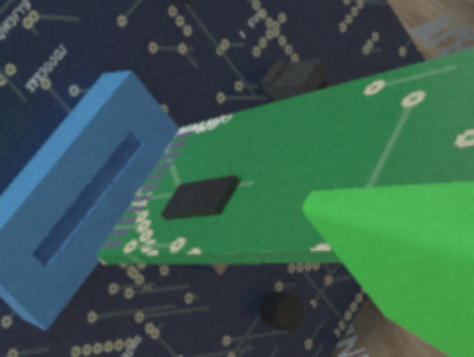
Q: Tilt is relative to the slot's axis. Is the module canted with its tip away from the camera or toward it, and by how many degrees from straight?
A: Tip away from the camera, 3°
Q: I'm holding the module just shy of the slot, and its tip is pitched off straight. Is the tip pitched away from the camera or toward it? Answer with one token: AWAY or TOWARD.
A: AWAY
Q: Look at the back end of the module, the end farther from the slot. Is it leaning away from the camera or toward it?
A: Toward it
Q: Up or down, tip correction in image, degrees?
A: Up 11°
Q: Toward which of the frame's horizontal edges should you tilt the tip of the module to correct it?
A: Toward the top edge
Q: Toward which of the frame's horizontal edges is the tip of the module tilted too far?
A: Toward the bottom edge
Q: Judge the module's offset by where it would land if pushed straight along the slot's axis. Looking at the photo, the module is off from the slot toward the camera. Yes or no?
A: No
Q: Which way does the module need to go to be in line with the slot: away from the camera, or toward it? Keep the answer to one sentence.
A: It needs to go toward the camera.
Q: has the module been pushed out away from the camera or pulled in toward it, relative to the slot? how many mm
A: pushed out away from the camera, 1.0 mm
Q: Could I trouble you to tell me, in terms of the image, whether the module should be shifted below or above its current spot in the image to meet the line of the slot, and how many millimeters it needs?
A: Below, 1.8 mm
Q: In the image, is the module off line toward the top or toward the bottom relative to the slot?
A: Toward the top
